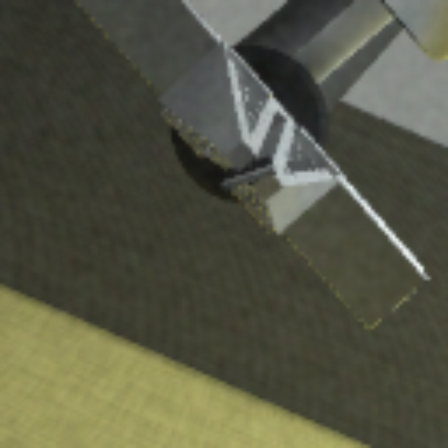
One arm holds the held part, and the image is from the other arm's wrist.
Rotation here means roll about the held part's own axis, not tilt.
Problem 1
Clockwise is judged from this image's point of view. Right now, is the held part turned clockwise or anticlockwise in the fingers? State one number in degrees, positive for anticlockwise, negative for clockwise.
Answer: -23

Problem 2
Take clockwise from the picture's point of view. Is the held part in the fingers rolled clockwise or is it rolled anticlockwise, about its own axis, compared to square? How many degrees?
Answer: Clockwise, 23 degrees

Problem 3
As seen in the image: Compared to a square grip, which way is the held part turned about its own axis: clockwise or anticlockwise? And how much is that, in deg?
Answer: Clockwise, 23 degrees
